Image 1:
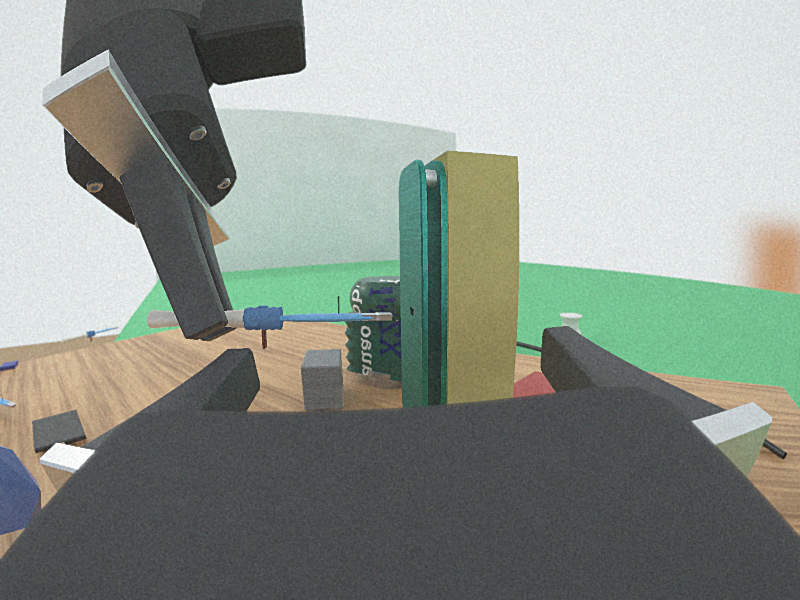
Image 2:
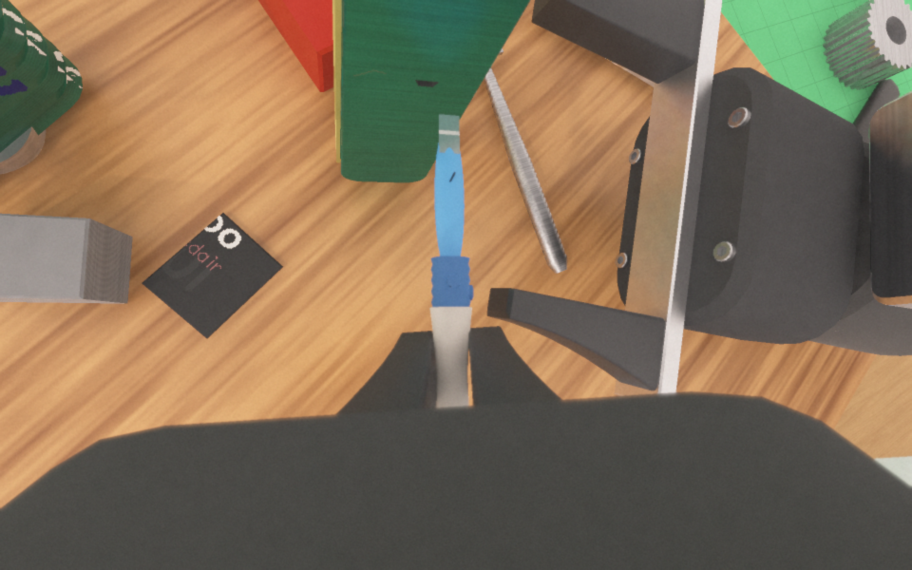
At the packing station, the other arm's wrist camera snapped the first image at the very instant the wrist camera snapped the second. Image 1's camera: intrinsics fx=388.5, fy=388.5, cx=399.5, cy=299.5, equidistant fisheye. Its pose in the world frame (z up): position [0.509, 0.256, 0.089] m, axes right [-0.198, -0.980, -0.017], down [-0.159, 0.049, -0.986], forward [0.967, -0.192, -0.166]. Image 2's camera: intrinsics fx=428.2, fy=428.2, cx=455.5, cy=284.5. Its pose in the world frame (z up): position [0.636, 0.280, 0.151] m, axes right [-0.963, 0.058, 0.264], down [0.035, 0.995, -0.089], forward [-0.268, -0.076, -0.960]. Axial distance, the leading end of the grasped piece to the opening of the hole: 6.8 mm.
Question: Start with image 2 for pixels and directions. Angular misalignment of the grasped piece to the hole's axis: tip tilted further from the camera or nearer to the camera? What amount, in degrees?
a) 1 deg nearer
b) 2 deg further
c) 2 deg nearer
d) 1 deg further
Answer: b
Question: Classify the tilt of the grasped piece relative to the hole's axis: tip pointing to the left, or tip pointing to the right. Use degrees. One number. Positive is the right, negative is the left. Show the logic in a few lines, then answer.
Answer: Tip at (448, 117)
50 mm back along its center line: (451, 356)
If it were straight, that would be at (462, 355)
The difference has a component of 10.6 px to the left
At about 4.99 px/mm, that's 10.6 / 4.99 = 2.1 mm
Its rear end leans asin(2.1 / 50) = 2° that way, so its tip points to the right
Answer: 2
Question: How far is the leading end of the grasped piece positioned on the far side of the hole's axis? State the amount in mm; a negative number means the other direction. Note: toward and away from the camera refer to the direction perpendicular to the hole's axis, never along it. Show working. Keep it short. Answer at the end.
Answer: Image 2: tip at (448, 117), hole at (426, 83)
Image 1: tip at (391, 316), hole at (411, 311)
Let g be the gap along the axis, d the offset away from image 2's camera, and s the offset to the right in image 2
s ≈ 4.2 mm
In image 2 it looks 6.5 mm out along the axis: 0.87 g + 0.49 d - 0.01 s = 6.5
In image 1 it looks 1.0 mm across the axis (down is positive): 1.0 d - 0.05 s = 1.0
Solving: g = 6.8 mm, d = 1.2 mm
Answer: 1.2
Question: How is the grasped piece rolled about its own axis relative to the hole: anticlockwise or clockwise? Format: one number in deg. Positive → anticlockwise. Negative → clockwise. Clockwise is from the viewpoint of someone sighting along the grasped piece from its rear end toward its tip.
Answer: 4
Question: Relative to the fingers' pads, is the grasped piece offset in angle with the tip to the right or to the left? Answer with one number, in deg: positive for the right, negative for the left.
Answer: 3
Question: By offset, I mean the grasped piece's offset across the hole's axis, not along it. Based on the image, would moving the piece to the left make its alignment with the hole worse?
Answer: No
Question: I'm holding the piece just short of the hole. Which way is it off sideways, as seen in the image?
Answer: Right.
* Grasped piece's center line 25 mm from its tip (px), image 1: (300, 318)
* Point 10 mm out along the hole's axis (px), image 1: (377, 313)
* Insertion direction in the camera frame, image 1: [0.98, -0.05, 0.19]
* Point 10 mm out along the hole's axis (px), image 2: (428, 129)
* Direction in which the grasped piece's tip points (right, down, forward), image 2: [-0.02, -0.99, 0.12]
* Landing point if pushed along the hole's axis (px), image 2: (446, 86)
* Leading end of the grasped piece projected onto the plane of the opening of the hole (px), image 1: (415, 315)
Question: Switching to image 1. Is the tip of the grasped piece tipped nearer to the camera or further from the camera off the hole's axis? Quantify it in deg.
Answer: Nearer, 3 deg
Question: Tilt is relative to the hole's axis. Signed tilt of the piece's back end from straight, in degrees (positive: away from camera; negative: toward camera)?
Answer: +3°
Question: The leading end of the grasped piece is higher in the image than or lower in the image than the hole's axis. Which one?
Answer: Lower
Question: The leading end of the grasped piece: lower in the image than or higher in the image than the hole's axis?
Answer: Lower
